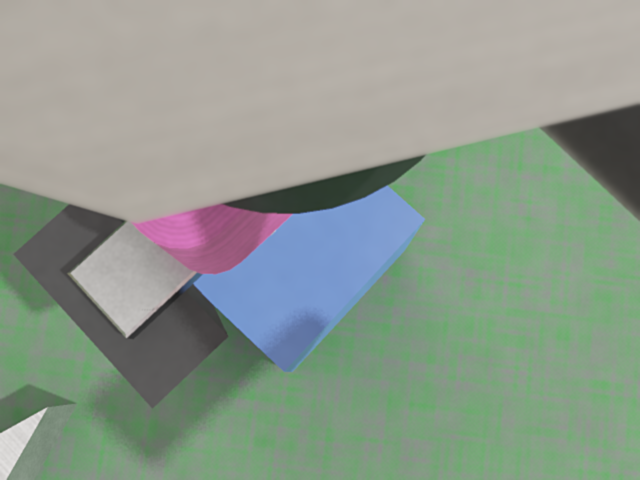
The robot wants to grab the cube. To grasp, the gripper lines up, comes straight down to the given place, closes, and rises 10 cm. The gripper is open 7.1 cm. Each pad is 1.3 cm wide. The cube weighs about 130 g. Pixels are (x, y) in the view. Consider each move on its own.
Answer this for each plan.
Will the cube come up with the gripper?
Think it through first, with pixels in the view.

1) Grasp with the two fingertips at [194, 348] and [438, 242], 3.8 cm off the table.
Way in: clear.
The fingers overlap it by 1.4 cm from their tips.
Width at the pads: 5.7 cm
Once gripped, the pads press on it about 10° from head-on.
Weight: about 130 g
Center of mass: [285, 241], 1.9 cm horizontally from the middle of where it's gripped
The pads can hold that.
Answer: Yes

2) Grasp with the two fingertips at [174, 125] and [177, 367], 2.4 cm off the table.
Way in: clear.
The fingers overlap it by 2.8 cm from their tips.
They meet a corner or a slope.
That's too steep for friction to hold.
Answer: No

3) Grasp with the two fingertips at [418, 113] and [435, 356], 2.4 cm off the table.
Way in: clear.
The fingers overlap it by 2.8 cm from their tips.
They meet a corner or a slope.
That's too steep for friction to hold.
Answer: No
